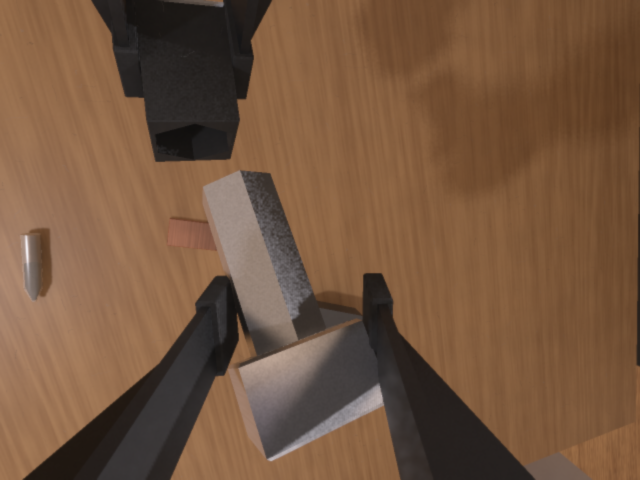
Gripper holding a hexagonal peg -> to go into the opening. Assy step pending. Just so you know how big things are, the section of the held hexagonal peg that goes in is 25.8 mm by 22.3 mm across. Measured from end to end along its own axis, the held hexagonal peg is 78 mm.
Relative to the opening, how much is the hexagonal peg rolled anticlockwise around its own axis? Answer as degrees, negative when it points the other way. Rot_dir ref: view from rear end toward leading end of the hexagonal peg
0
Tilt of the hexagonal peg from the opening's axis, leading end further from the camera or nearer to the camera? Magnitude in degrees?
further, 5°
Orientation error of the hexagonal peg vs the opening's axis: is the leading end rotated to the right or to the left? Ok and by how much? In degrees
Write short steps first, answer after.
Leading end at (235, 188)
50 mm back along its center line: (284, 331)
If it were straight, that would be at (256, 338)
The difference has a component of 27.6 px to the right
At about 3.22 px/mm, that's 27.6 / 3.22 = 8.6 mm
Its rear end leans asin(8.6 / 50) = 10° that way, so its leading end points to the left
Answer: left, 10°
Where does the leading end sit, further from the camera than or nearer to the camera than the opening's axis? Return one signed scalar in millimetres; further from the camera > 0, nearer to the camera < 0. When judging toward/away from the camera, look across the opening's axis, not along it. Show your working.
Leading end at (235, 188), opening at (194, 143)
Gap along the axis ≈ 13.9 mm
Pushed straight in, it lands at (230, 149)
Its miss has a component of 8.4 px further from the camera
Scale that way ≈ 1.28 px/mm
Offset = 8.4 / 1.28 = 6.6 mm
Answer: 6.6
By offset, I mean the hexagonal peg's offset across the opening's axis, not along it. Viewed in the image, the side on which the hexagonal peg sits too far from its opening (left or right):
Right
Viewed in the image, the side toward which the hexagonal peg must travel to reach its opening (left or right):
Left
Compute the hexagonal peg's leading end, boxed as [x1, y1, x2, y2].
[202, 170, 269, 203]
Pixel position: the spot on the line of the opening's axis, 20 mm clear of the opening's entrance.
(201, 203)
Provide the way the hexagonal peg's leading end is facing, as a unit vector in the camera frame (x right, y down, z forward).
[-0.34, -0.92, 0.20]
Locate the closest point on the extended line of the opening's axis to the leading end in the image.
(199, 184)
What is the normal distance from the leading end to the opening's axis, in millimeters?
13.0 mm
